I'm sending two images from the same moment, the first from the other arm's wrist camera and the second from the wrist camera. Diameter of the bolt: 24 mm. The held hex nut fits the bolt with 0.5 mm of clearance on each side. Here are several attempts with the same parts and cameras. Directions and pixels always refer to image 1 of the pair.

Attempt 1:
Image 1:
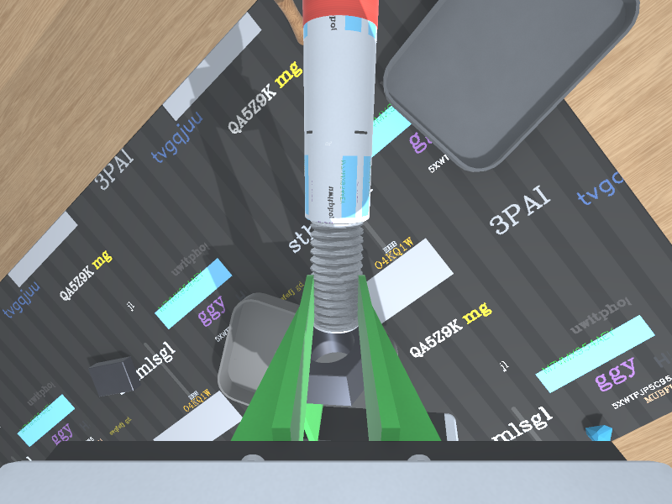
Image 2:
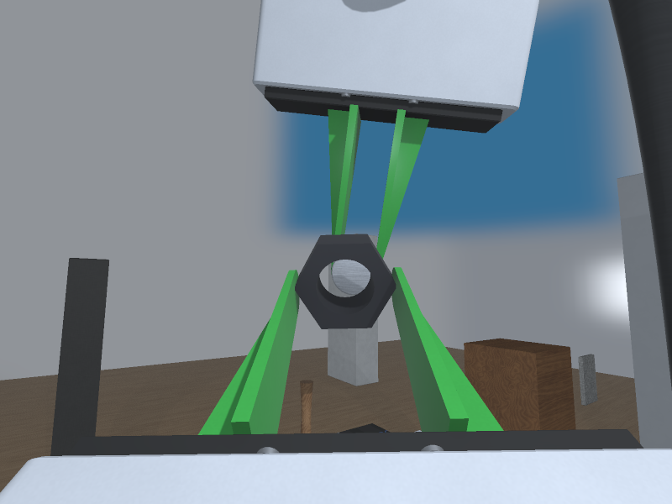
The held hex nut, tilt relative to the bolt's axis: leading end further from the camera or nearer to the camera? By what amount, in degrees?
15.5° nearer
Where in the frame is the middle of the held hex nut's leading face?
[328, 342]
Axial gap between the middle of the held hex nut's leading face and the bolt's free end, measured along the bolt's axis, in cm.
1.10 cm

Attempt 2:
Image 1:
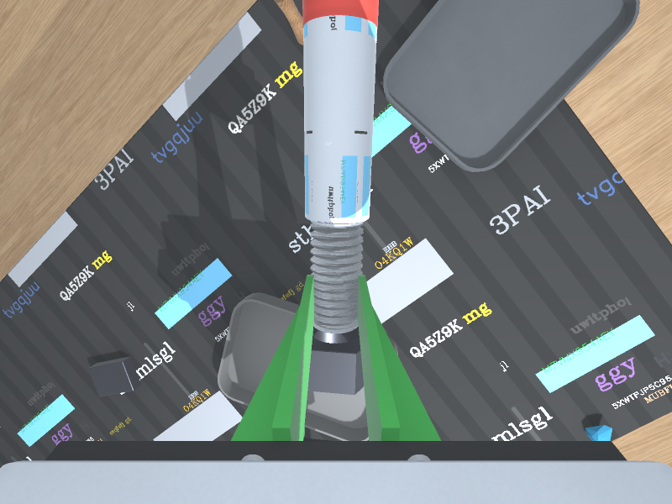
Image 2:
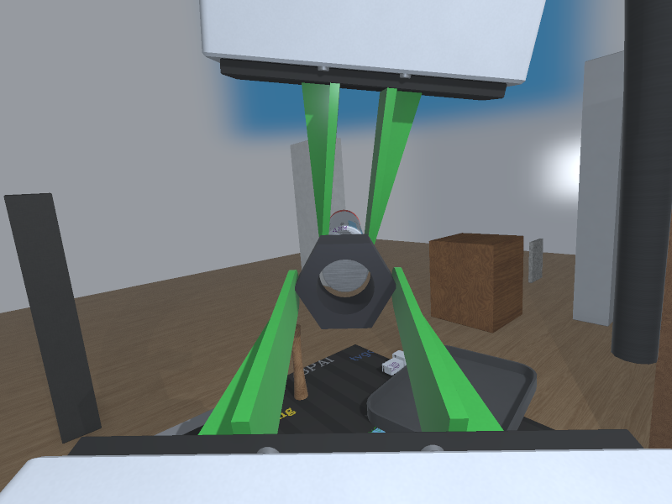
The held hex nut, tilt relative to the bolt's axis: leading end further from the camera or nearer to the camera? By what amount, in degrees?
0.0°
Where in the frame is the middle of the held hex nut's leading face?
[335, 329]
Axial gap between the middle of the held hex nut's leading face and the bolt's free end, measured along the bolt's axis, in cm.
0.39 cm
